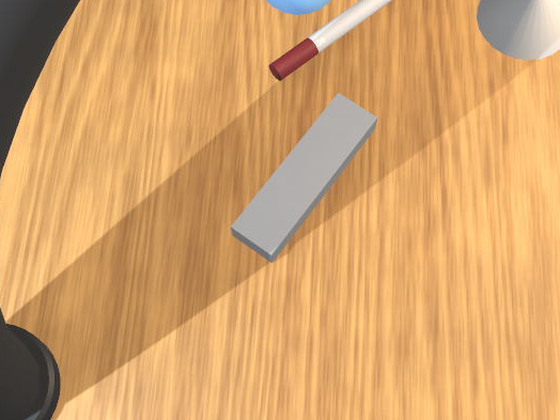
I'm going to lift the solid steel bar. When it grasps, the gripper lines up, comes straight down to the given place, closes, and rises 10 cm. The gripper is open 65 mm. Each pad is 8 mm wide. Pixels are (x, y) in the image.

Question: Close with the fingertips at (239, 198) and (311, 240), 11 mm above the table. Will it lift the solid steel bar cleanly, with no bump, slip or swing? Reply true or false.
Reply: false
